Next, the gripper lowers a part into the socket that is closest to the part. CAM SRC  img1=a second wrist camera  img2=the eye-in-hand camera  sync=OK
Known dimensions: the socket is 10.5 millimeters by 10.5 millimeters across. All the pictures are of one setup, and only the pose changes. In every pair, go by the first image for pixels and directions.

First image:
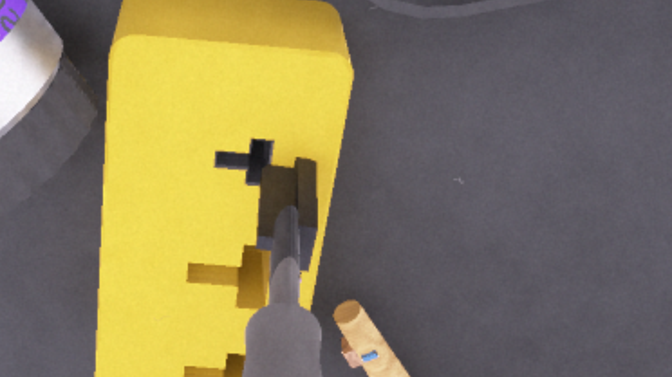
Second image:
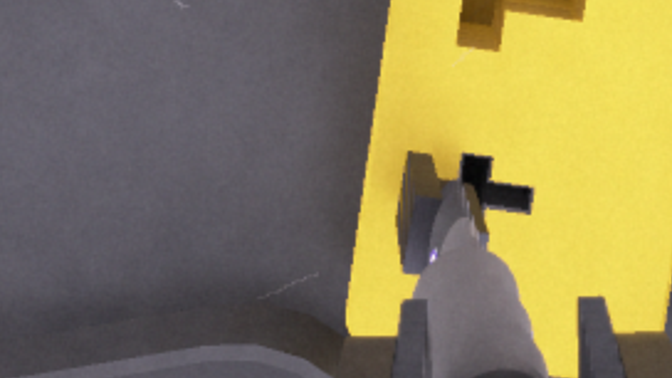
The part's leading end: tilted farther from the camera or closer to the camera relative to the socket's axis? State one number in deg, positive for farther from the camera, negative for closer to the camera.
-1
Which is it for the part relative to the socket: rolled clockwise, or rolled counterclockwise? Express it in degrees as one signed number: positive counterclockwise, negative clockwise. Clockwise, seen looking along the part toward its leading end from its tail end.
-2
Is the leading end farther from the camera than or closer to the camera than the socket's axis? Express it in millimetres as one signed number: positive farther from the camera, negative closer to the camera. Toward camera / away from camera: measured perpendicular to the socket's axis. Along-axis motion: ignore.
2
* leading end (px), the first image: [286, 171]
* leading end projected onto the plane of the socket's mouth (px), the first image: [286, 167]
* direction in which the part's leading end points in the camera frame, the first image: [0.08, -0.48, 0.87]

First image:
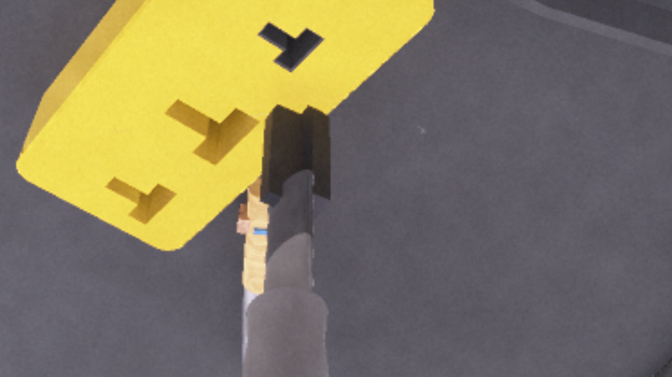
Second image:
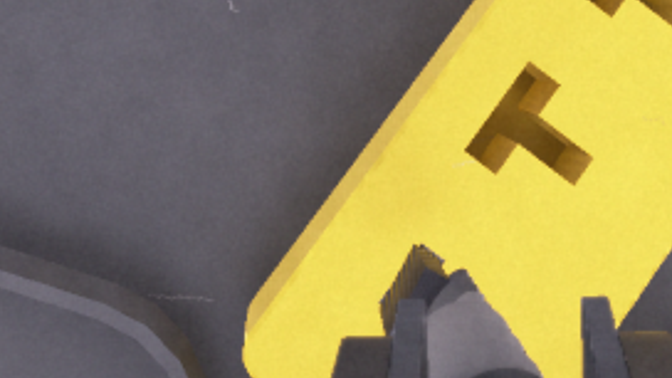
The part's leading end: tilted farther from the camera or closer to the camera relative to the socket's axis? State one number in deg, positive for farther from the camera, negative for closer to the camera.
-1
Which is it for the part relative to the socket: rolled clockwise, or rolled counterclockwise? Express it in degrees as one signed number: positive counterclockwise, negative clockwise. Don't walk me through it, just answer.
8
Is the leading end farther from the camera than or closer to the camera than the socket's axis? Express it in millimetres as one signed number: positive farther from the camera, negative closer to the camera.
4
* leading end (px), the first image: [292, 115]
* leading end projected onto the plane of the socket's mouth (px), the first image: [297, 59]
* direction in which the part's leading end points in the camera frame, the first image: [0.09, -0.64, 0.76]

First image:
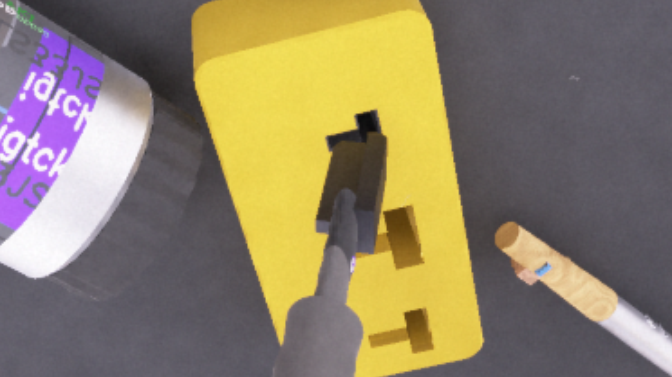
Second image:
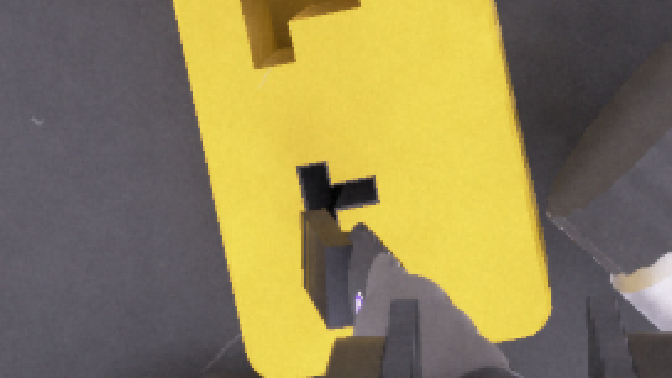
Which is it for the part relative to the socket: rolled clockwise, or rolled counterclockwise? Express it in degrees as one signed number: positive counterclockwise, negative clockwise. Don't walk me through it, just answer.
-10
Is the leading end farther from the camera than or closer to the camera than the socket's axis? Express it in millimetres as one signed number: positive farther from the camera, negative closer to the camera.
-4
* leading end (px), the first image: [361, 147]
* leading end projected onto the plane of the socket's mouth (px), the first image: [353, 122]
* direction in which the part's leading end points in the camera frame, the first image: [0.26, -0.55, 0.79]

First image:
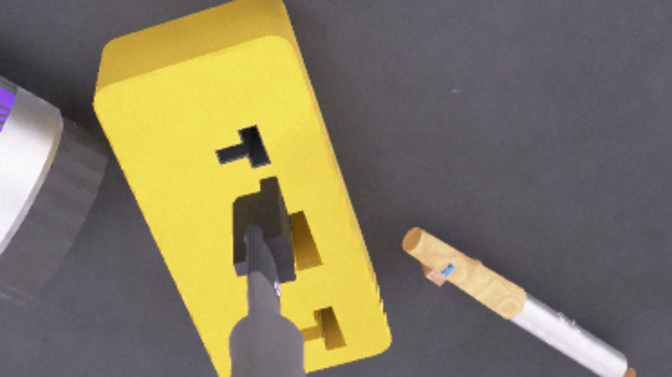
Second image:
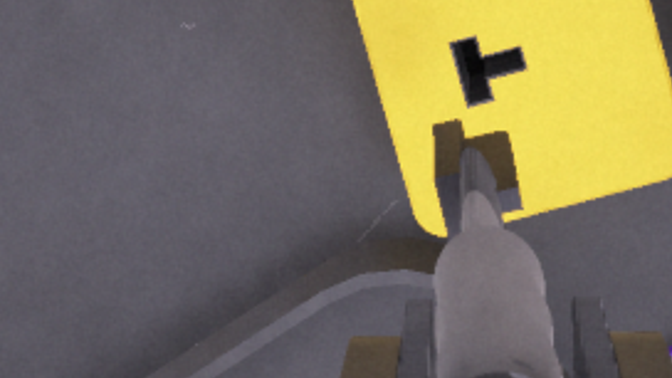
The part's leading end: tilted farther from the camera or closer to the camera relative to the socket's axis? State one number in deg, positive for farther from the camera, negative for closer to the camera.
4
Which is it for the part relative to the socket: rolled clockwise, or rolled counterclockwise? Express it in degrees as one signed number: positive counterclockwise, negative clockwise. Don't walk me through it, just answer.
-2
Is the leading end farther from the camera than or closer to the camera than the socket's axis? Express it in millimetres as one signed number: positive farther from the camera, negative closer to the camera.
-5
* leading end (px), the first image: [258, 196]
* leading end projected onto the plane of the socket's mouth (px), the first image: [251, 130]
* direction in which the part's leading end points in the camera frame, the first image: [0.01, -0.40, 0.91]

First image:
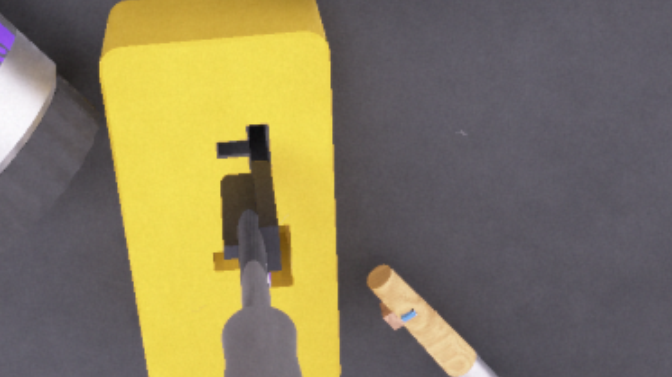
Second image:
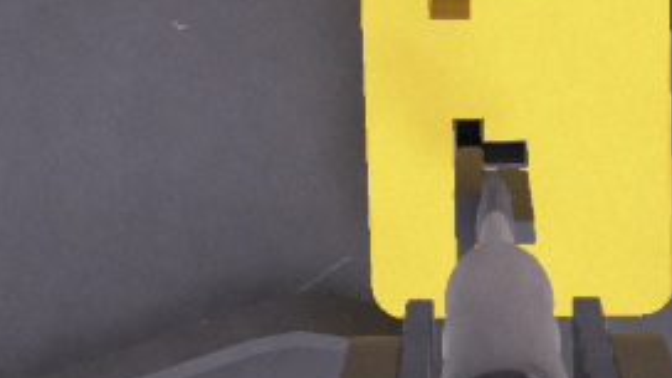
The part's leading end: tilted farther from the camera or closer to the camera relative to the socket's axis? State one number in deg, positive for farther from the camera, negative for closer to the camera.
0
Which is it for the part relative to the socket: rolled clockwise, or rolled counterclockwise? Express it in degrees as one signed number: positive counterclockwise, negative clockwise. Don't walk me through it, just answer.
0
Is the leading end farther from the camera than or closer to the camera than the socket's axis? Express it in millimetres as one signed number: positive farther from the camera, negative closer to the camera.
0
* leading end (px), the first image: [245, 177]
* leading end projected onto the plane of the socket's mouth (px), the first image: [243, 148]
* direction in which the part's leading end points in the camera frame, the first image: [-0.02, -0.46, 0.89]
